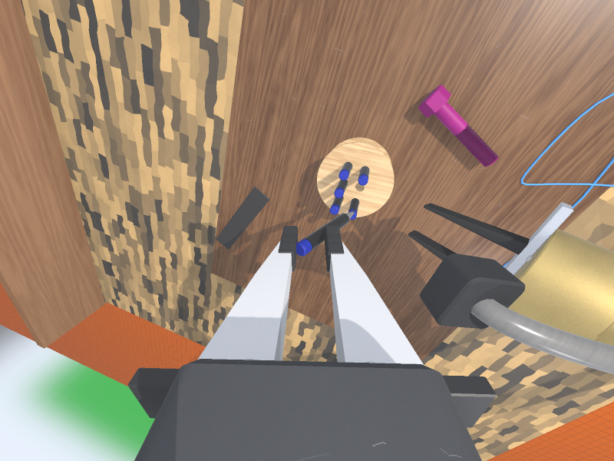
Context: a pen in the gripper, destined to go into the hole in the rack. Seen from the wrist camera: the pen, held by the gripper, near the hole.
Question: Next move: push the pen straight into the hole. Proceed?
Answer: No. Tilt the pen's rear end 21° right, pivoting on its leading end. Move the pen 2 mm to the near side. Then guide it straight in.
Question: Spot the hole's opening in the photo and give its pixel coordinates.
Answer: (359, 187)
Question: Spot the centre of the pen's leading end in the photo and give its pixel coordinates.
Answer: (354, 211)
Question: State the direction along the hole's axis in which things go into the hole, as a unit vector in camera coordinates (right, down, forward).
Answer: [0.26, -0.46, 0.85]
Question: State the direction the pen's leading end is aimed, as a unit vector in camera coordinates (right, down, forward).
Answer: [0.58, -0.36, 0.73]
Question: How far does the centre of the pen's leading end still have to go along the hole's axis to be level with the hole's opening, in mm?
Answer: Unclear at this size: probably 51 to 80 mm. A closer look would help.
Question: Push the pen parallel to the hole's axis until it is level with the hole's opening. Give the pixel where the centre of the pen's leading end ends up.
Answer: (359, 188)
